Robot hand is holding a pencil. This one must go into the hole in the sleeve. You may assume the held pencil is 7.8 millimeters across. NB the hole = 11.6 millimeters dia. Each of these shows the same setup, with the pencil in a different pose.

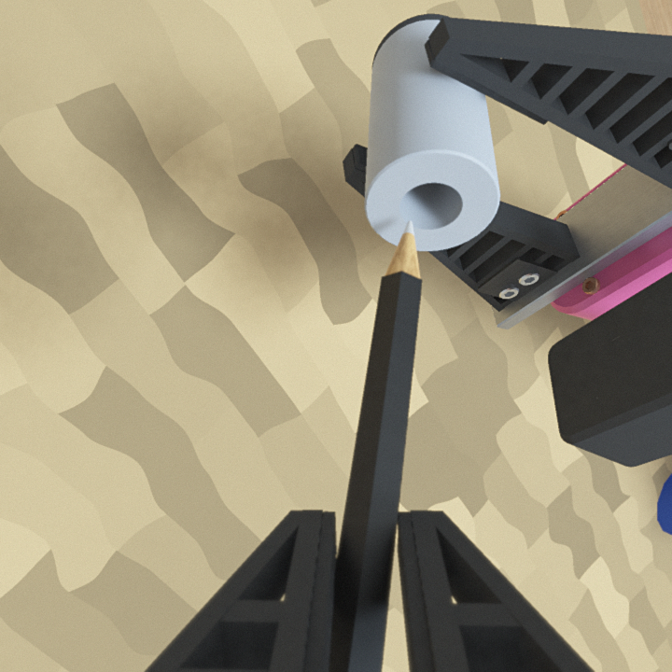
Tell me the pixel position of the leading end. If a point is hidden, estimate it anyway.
(409, 222)
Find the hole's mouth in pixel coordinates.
(430, 207)

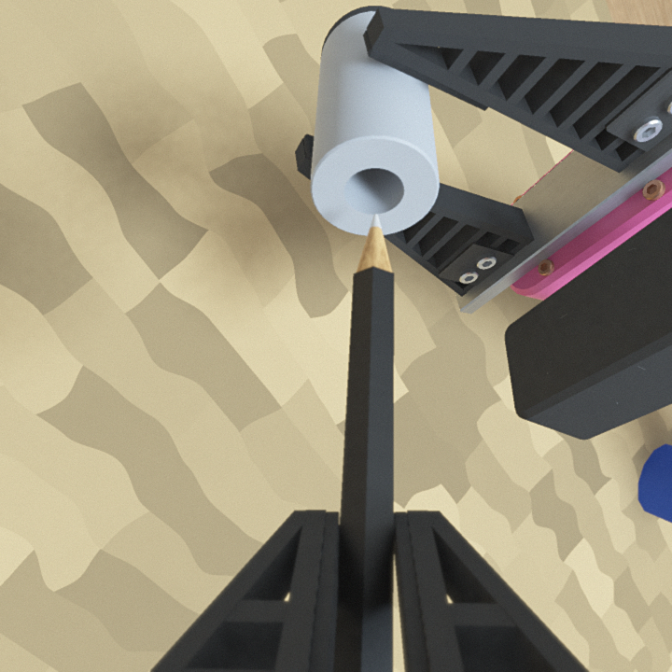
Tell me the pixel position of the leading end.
(375, 215)
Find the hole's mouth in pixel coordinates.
(374, 192)

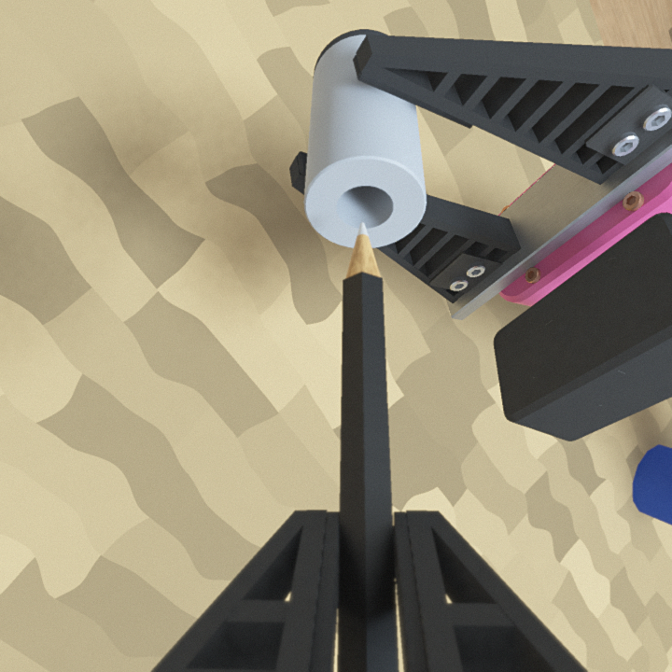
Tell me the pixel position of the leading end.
(362, 224)
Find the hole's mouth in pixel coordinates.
(364, 208)

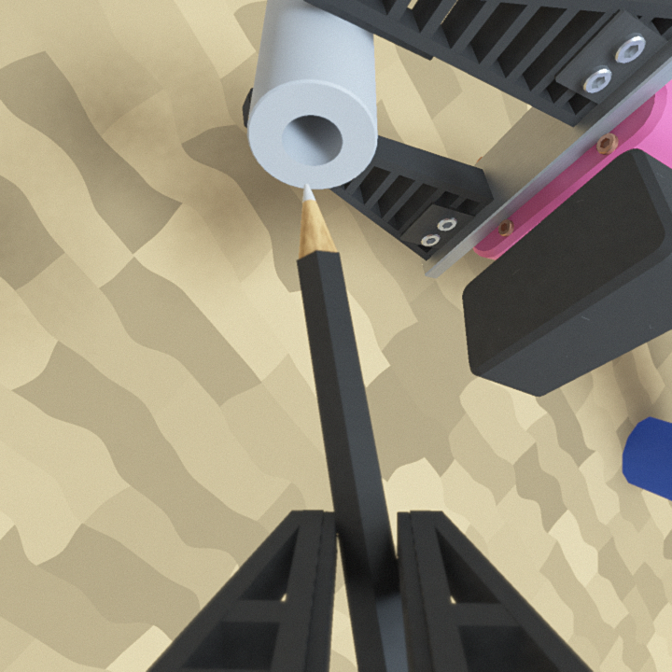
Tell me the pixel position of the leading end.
(306, 185)
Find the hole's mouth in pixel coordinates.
(312, 141)

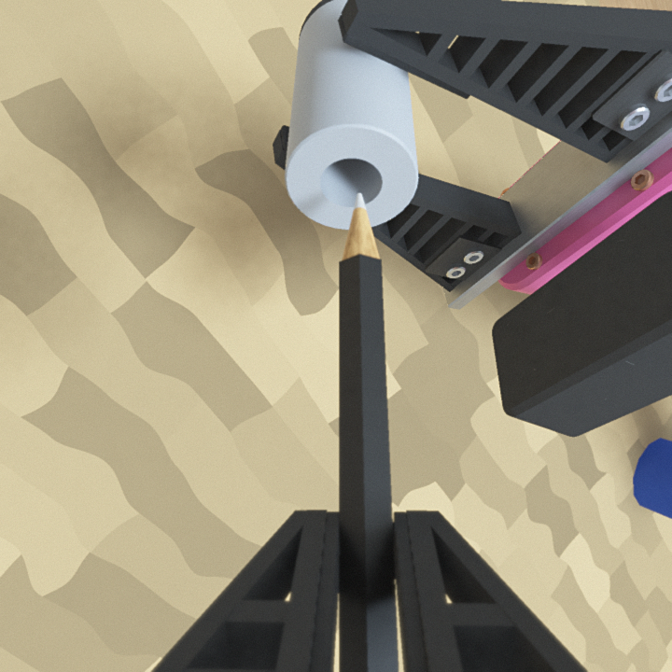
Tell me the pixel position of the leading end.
(359, 194)
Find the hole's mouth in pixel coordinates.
(351, 183)

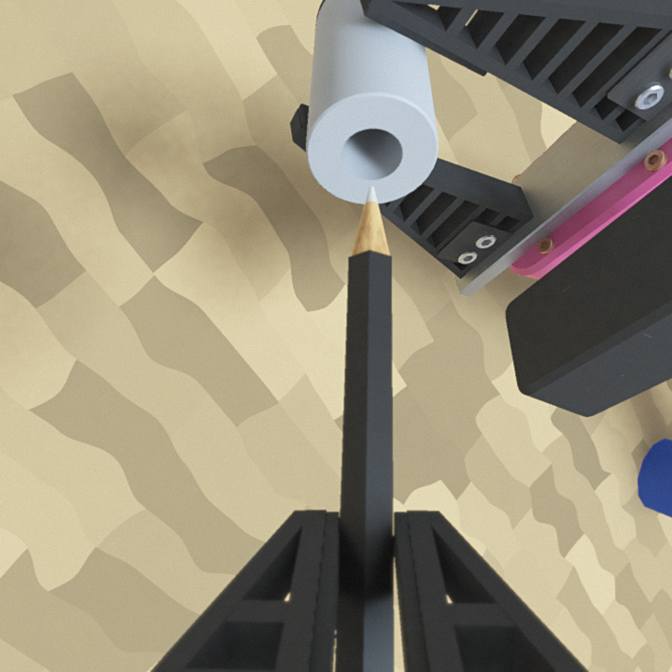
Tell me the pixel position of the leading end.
(371, 187)
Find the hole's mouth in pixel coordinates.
(371, 155)

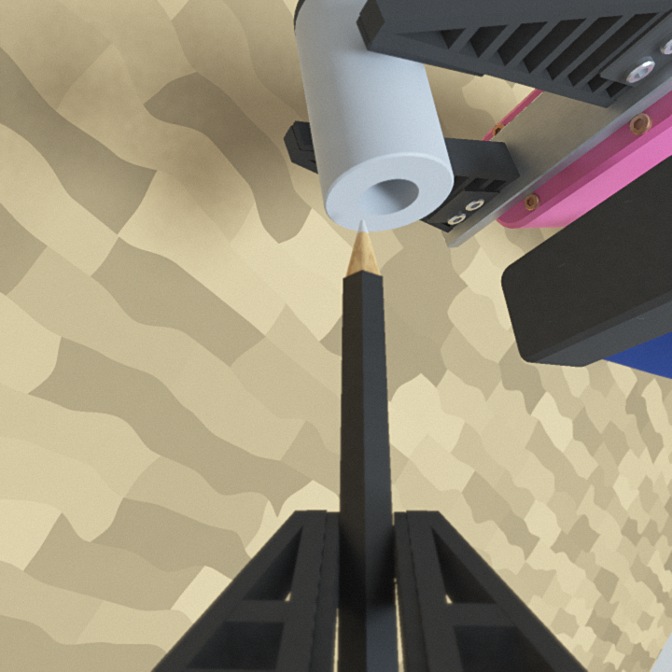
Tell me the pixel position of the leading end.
(362, 221)
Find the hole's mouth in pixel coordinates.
(388, 198)

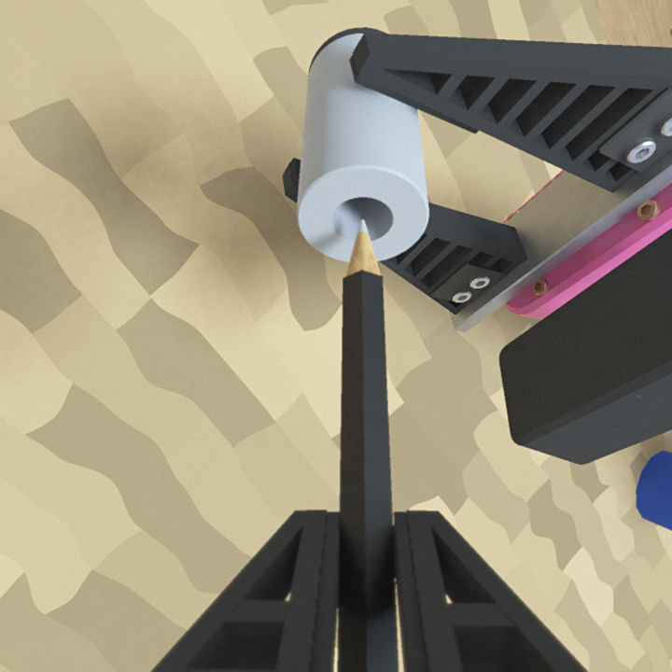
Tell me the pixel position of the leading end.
(362, 221)
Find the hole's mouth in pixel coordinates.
(362, 220)
